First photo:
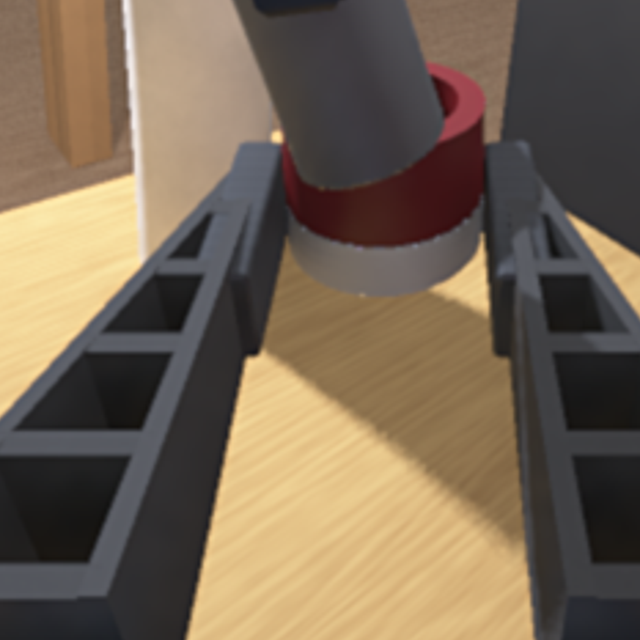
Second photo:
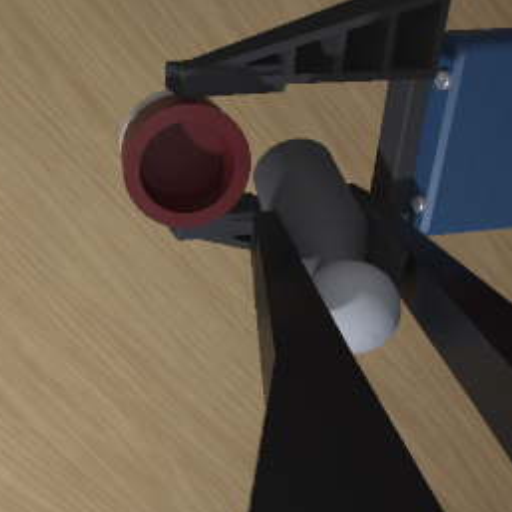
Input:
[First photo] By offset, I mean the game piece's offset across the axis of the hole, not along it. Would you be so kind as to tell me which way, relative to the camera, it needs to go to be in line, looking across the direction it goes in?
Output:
Away from the camera

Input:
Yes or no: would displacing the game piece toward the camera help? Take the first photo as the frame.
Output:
No

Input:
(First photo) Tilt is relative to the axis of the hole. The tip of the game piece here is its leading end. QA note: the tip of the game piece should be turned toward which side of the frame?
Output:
Left

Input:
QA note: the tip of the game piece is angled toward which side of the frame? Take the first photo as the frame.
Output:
Right

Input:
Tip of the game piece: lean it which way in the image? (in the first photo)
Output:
Left

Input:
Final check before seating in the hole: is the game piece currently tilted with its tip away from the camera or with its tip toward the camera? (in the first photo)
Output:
It is tilted with its tip 3° toward the camera.

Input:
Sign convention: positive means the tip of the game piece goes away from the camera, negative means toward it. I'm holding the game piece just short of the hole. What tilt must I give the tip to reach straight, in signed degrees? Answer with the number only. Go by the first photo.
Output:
3

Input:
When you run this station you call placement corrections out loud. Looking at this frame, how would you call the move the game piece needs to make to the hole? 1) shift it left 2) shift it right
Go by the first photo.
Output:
2
